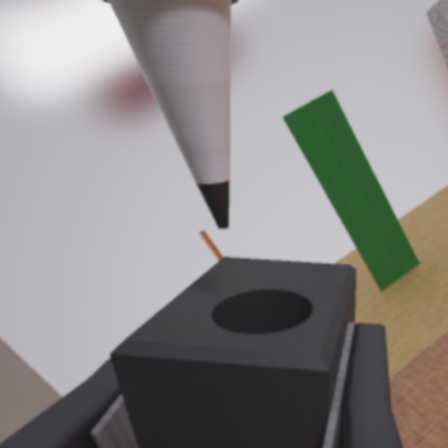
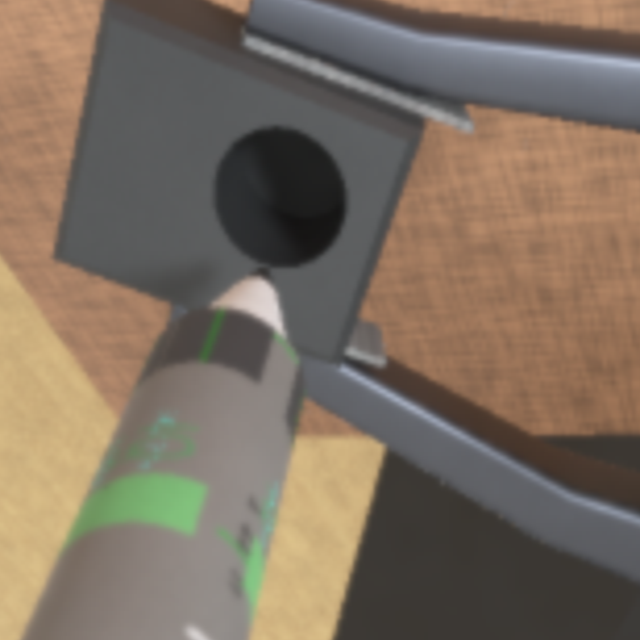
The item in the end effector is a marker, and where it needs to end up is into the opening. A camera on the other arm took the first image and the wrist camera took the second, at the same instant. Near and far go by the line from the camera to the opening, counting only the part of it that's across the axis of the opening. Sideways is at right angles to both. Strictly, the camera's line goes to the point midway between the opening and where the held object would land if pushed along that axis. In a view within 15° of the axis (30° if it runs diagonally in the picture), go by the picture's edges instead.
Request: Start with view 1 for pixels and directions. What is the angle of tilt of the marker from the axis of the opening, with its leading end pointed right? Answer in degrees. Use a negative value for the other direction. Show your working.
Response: Leading end at [223, 227]
20 mm back along its center line: [191, 86]
If it were straight, that would be at [205, 86]
The difference has a component of 14.5 px left
At about 7.73 px/mm, that's 14.5 / 7.73 = 1.9 mm
Its rear end leans asin(1.9 / 20) = 5° that way, so its leading end points right
=> 5
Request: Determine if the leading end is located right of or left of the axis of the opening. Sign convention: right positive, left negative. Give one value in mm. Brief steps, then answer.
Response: Leading end at [223, 227], opening at [263, 309]
Gap along the axis ≈ 15.1 mm
Pushed straight in, it lands at [234, 310]
Its miss has a component of 29.5 px left
Scale that way ≈ 5.75 px/mm
Offset = 29.5 / 5.75 = 5.1 mm
=> -5.1
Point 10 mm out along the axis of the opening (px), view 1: [259, 257]
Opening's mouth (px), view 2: [280, 199]
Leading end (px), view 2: [263, 273]
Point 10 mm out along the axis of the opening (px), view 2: [270, 219]
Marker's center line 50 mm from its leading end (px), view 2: [193, 481]
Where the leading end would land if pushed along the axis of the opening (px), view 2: [278, 239]
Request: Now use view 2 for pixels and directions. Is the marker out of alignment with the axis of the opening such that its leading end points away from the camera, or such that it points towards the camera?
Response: Towards
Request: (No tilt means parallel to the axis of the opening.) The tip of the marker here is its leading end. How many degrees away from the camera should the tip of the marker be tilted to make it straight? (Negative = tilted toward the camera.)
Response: 5°
